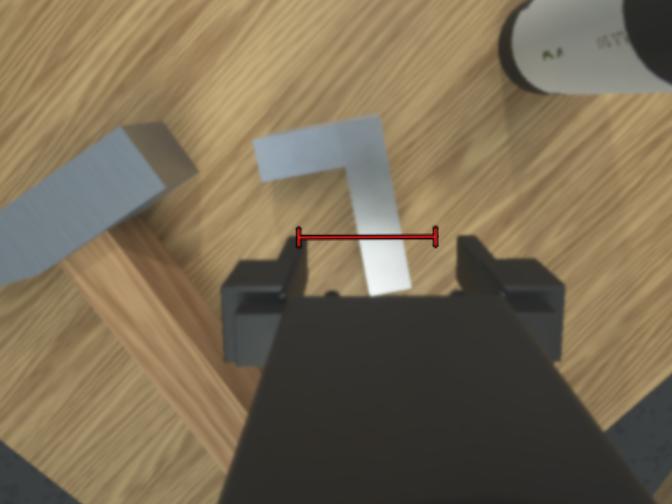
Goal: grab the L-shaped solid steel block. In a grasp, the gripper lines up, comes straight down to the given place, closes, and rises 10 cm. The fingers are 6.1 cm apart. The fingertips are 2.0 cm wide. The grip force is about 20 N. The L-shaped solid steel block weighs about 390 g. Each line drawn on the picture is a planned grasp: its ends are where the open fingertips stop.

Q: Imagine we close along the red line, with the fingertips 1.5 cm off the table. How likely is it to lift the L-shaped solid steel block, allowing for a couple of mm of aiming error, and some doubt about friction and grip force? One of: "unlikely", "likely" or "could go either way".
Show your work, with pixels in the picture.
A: Open fingertips: (298, 237) and (435, 236)
Way in: clear.
The fingers overlap it by 1.2 cm from their tips.
Width at the pads: 1.8 cm
Once gripped, the pads press on it head-on.
Weight: about 390 g
Center of mass: (351, 182), 2.8 cm horizontally from the middle of where it's gripped
The pads can hold that.
Answer: likely
